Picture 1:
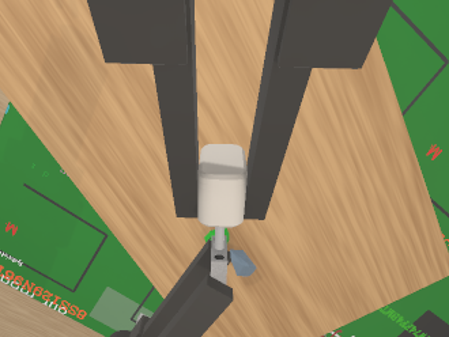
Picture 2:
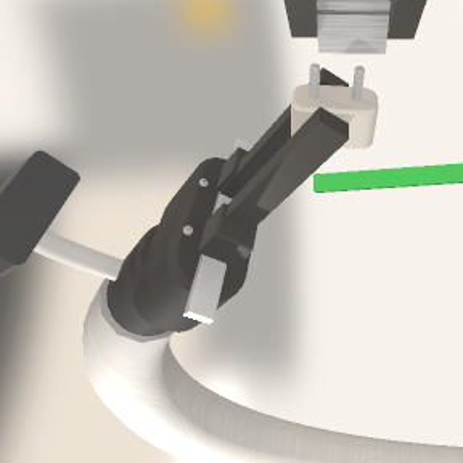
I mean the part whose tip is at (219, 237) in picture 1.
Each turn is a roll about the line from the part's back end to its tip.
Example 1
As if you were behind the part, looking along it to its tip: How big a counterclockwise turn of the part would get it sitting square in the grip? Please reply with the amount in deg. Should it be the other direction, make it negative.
0.6
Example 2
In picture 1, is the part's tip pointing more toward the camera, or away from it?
Away
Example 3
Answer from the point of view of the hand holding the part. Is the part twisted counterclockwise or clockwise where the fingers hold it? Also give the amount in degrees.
0.6° clockwise
